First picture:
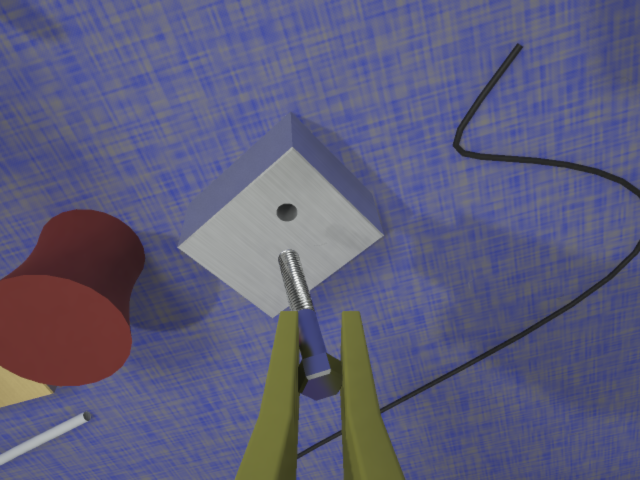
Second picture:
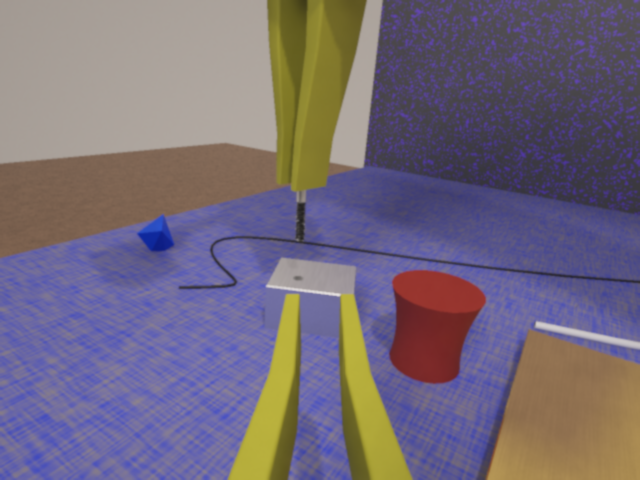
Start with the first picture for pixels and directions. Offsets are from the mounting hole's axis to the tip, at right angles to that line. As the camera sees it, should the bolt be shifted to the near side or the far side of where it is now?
the far side
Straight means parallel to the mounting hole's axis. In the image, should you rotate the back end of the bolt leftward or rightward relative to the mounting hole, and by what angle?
Leftward, 9°
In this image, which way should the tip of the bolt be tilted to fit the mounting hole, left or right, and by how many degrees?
Right, 9 degrees
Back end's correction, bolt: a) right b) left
b
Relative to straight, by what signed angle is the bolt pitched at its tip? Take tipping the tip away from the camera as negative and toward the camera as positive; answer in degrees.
+5°
